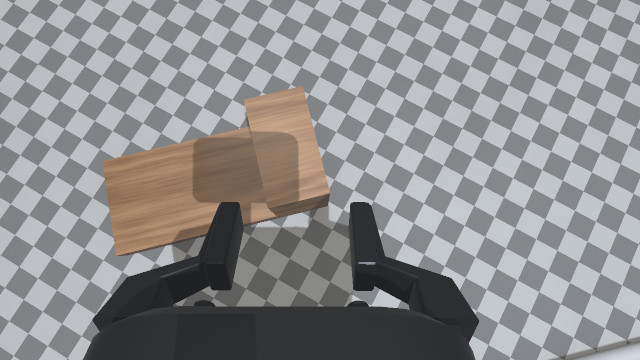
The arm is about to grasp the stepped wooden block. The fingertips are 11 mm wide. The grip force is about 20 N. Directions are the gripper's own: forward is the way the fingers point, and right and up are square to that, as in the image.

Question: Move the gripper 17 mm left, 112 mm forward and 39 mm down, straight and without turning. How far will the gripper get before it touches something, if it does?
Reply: About 43 mm

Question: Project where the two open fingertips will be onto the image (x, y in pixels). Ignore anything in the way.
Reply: [249, 135] and [309, 136]

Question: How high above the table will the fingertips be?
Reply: -12 mm

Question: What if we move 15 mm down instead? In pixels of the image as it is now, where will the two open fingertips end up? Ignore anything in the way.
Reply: [246, 243] and [347, 243]

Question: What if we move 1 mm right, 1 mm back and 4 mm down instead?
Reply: [245, 227] and [351, 227]

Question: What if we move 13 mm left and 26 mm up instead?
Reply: [190, 156] and [312, 157]
